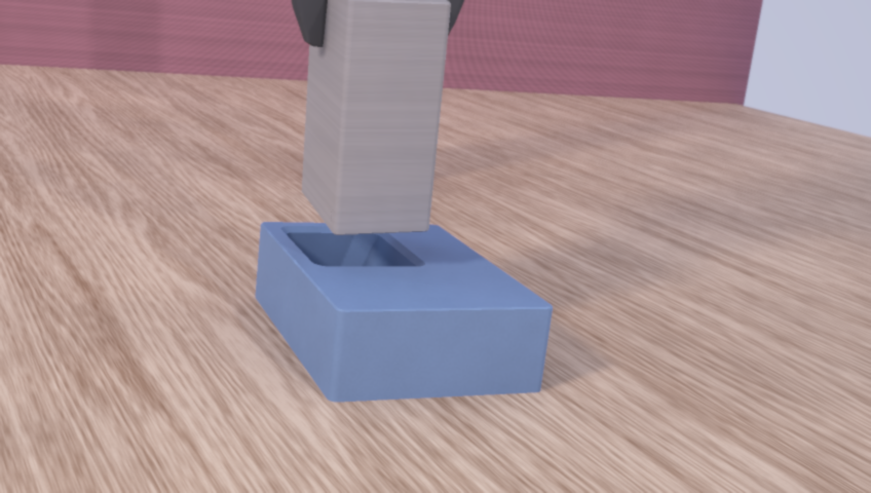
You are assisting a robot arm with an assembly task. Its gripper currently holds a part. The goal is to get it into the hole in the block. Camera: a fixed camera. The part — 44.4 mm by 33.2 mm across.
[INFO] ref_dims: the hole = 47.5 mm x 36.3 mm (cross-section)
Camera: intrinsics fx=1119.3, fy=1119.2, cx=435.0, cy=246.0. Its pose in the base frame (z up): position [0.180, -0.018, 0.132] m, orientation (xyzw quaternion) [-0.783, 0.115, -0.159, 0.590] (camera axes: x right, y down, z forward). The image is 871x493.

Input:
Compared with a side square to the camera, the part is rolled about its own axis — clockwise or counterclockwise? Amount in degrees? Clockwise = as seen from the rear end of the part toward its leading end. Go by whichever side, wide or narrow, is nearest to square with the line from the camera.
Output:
18.2° counterclockwise

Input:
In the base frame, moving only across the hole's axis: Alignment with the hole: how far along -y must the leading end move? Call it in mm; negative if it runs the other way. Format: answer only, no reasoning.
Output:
-9.7

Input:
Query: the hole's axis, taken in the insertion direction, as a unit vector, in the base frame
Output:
[0.00, 0.00, -1.00]

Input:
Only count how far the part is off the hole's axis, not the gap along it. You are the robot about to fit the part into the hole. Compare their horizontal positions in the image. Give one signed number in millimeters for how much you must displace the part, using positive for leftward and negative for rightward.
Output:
+3.0 mm

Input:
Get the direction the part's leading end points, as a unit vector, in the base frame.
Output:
[0.06, 0.09, -0.99]

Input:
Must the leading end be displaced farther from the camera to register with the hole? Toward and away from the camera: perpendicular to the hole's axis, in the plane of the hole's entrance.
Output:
yes

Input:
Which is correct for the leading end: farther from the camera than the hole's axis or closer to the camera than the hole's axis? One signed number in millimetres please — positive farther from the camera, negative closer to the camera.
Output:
-9.2

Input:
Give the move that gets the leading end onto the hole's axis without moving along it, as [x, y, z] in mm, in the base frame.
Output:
[0.2, 9.7, 0.0]

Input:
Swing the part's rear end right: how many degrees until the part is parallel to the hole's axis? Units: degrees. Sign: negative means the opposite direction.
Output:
+1.4

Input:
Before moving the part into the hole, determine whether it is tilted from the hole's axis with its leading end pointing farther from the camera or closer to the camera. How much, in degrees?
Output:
6.0° farther
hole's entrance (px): (351, 245)
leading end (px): (363, 211)
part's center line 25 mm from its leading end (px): (368, 140)
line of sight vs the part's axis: 70.7°
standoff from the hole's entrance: 15.0 mm
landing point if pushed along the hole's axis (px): (358, 253)
